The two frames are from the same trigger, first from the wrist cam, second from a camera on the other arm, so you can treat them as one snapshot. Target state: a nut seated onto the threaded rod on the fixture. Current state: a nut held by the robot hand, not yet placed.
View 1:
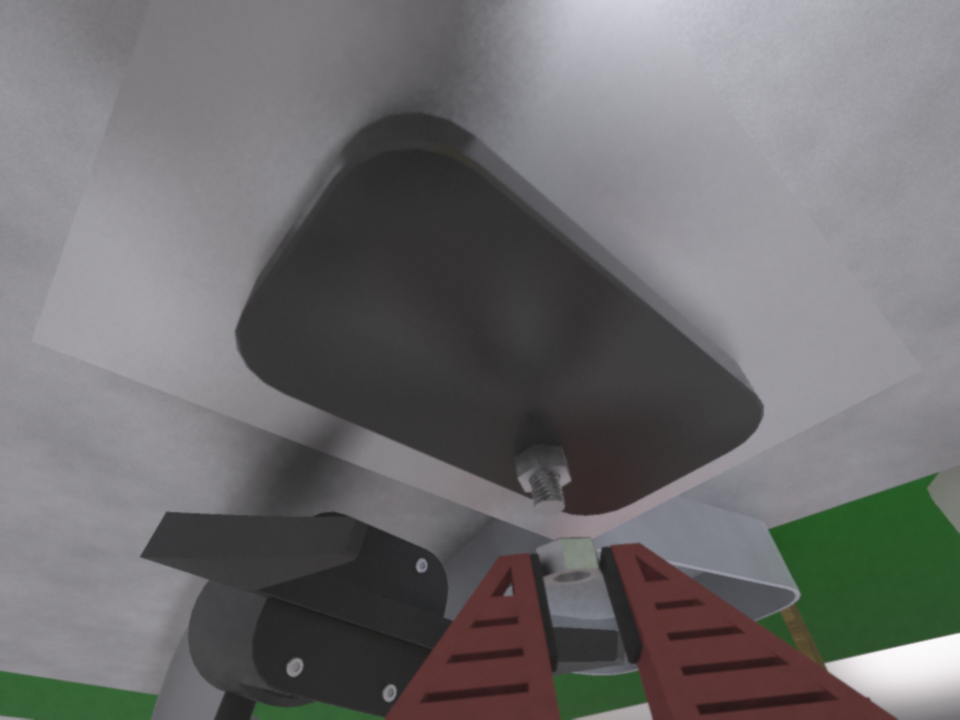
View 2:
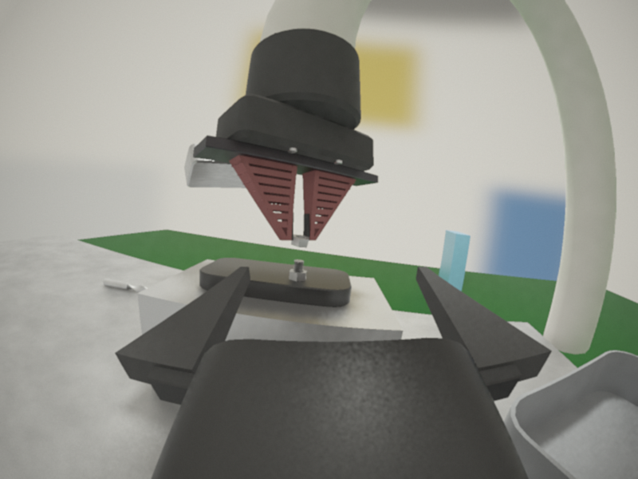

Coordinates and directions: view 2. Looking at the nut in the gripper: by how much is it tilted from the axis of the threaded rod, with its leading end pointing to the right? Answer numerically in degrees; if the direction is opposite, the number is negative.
-6
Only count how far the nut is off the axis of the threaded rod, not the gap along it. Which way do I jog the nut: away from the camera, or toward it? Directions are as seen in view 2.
toward
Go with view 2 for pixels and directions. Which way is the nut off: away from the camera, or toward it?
away
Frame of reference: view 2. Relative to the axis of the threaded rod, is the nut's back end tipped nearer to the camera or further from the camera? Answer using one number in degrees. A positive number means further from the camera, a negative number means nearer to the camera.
-6
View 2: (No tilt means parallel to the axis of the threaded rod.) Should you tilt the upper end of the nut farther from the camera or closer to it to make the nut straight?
farther
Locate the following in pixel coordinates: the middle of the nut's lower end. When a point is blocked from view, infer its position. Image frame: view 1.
[566, 545]
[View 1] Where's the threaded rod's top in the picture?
[549, 508]
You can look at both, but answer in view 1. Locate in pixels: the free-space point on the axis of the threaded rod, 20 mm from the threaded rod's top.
[570, 621]
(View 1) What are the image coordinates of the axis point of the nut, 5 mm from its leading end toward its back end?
[571, 576]
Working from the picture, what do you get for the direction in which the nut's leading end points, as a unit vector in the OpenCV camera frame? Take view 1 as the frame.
[-0.09, -0.79, 0.61]
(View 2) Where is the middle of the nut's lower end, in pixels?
[299, 245]
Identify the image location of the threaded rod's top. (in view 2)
[299, 260]
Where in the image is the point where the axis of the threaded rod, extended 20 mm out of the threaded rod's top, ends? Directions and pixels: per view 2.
[302, 226]
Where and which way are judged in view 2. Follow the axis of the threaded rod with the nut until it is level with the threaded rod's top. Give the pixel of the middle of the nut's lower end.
[298, 259]
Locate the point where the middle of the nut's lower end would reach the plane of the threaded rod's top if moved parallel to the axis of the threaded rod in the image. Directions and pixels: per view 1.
[557, 500]
